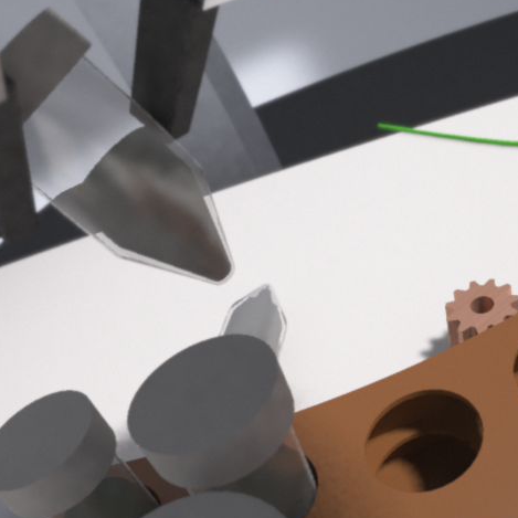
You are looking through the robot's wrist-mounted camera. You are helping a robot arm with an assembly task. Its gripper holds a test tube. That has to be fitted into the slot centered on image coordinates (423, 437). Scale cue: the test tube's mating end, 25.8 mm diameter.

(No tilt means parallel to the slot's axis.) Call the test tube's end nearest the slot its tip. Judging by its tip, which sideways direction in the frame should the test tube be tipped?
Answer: Left
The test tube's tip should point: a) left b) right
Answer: a
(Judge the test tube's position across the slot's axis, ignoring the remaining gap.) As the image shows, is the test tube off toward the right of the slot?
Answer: No
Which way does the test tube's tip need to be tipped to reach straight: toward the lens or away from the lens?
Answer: Toward the lens, by 12°.
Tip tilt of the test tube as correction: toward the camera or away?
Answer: As correction, the tip should be tilted 12° toward the camera.
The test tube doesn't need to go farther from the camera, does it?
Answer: No, it doesn't.
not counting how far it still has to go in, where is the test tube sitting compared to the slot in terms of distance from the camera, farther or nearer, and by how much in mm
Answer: farther, 28.9 mm
